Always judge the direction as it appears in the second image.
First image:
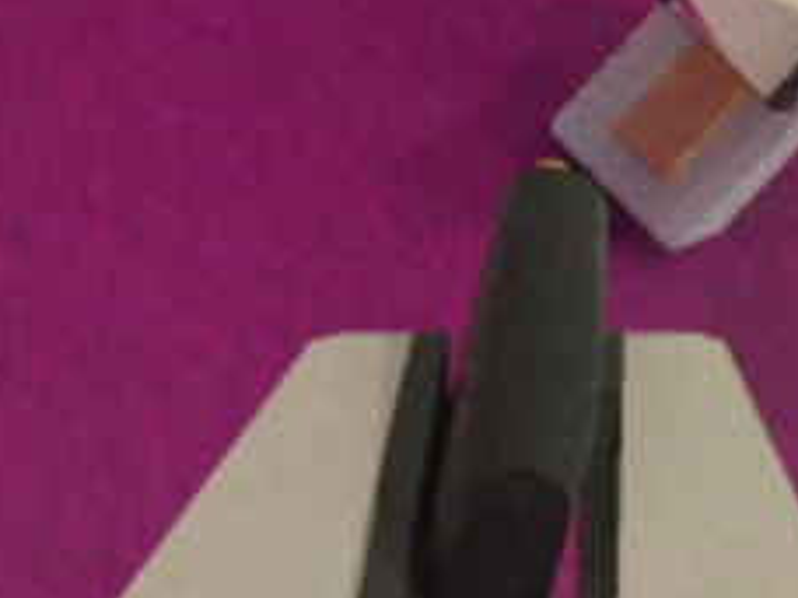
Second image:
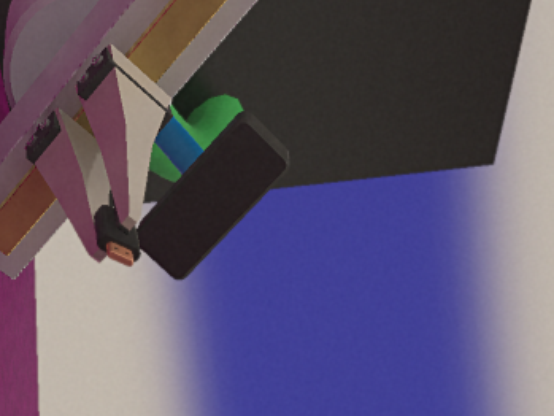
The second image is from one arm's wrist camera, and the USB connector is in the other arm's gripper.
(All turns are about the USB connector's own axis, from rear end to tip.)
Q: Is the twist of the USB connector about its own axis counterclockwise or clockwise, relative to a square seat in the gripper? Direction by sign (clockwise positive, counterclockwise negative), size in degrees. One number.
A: -14
